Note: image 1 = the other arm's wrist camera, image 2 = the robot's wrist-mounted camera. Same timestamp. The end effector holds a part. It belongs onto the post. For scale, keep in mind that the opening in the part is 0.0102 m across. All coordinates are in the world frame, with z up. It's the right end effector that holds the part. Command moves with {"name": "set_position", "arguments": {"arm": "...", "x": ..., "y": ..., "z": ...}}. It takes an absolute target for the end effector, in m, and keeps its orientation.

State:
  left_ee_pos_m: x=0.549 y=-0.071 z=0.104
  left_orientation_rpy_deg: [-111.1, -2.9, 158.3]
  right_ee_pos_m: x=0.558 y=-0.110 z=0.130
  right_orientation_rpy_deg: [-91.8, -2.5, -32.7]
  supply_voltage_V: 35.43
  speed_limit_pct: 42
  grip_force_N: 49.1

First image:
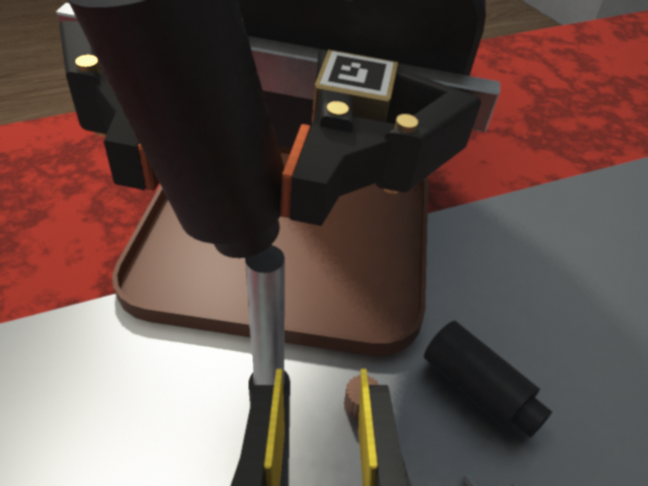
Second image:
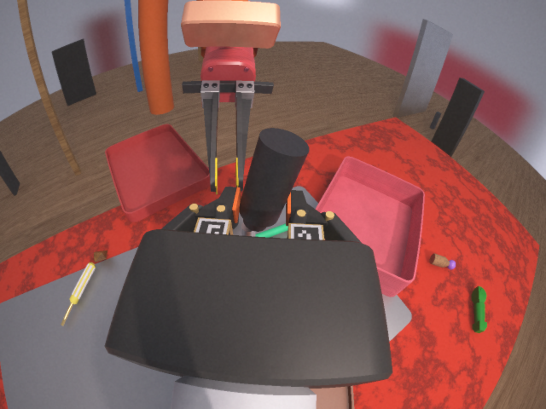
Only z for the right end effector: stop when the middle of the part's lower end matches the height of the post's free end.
{"name": "set_position", "arguments": {"arm": "right", "x": 0.558, "y": -0.110, "z": 0.124}}
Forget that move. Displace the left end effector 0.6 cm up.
{"name": "set_position", "arguments": {"arm": "left", "x": 0.549, "y": -0.071, "z": 0.110}}
